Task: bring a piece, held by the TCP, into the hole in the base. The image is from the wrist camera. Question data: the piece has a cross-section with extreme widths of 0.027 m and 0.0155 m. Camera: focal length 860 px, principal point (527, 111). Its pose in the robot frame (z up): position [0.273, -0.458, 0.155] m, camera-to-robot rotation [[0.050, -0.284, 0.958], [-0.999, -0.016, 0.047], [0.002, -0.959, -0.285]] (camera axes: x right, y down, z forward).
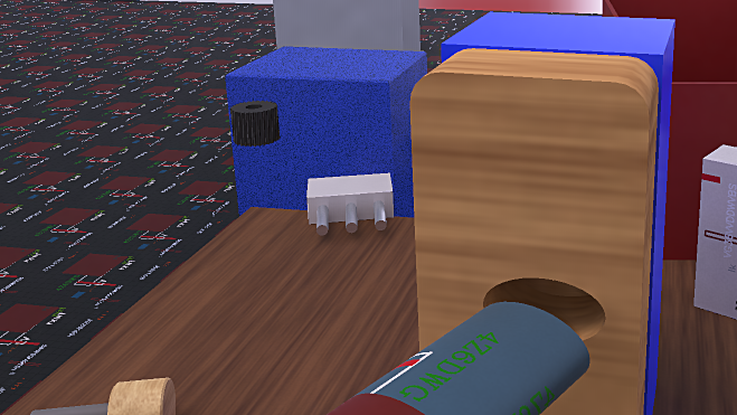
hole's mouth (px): (543, 311)
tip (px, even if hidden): (535, 338)
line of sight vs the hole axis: 32°
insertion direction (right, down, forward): [0.22, -0.28, 0.94]
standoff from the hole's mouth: 13.0 mm
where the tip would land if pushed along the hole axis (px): (547, 306)
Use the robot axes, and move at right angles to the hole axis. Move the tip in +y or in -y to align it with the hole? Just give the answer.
+y
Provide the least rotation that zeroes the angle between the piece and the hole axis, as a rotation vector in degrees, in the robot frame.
[0, -1, 21]
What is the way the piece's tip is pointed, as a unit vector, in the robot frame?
[0.86, -0.51, -0.02]
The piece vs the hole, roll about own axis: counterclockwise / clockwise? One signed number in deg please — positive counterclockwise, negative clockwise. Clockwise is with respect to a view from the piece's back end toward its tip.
0
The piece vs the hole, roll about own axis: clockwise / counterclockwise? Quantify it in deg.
0°
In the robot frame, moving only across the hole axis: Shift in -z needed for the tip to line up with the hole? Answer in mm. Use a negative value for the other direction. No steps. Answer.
+1.2
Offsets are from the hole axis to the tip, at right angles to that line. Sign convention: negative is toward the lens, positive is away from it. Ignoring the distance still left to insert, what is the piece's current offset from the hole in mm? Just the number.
-1.4
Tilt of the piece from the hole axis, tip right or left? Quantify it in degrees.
right, 20°
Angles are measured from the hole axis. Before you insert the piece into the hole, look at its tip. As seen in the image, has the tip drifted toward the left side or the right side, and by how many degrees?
The right side, 20 degrees
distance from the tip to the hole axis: 1.5 mm
